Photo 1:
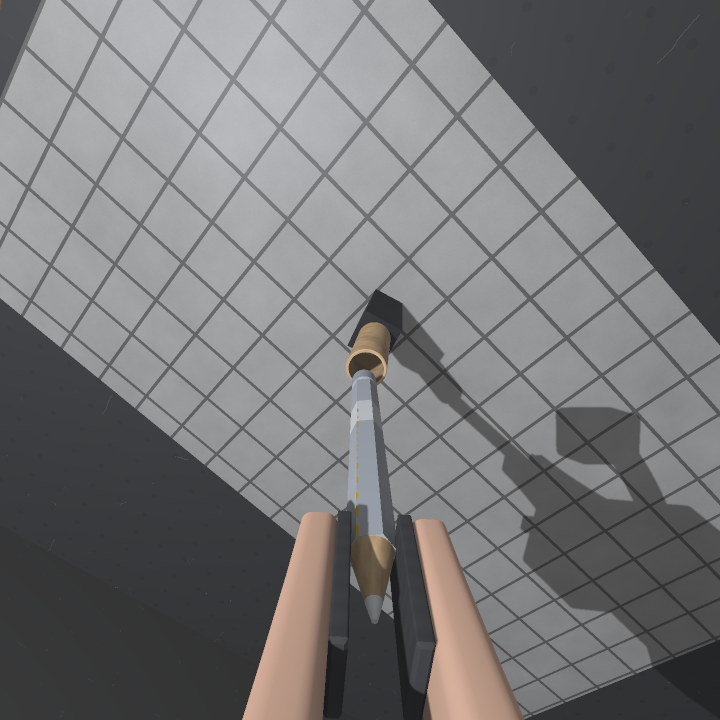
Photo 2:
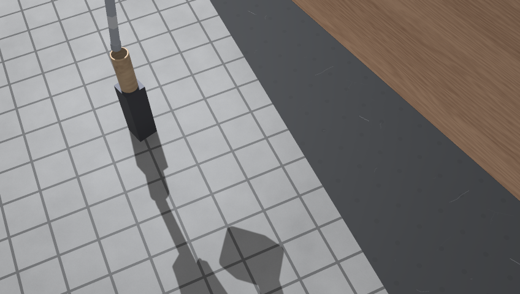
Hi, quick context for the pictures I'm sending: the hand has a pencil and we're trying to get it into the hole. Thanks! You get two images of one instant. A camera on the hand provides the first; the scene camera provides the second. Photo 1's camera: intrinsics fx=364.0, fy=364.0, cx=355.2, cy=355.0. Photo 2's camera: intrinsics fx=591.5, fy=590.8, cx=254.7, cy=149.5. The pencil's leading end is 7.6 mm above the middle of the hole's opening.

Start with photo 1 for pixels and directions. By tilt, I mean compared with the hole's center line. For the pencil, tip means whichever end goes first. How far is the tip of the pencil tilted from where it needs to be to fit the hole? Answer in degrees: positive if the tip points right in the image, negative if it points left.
-6°
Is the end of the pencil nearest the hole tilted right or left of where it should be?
left
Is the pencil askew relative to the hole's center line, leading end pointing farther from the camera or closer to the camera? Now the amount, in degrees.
Farther, 4 deg
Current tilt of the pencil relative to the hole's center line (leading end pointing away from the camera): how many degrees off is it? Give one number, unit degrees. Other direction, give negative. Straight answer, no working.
+4
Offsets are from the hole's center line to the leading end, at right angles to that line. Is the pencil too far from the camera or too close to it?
Too far from the camera, by 1.5 mm.
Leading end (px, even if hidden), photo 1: (364, 379)
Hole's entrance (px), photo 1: (366, 369)
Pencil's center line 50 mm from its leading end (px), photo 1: (367, 449)
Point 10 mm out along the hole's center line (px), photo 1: (363, 378)
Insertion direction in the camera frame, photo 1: [0.12, -0.33, 0.94]
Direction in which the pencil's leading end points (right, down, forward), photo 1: [0.01, -0.29, 0.96]
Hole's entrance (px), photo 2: (119, 53)
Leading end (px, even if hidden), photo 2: (116, 48)
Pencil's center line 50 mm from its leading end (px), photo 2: (110, 5)
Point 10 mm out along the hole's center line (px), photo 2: (116, 45)
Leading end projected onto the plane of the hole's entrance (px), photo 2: (118, 54)
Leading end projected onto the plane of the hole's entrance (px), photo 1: (365, 372)
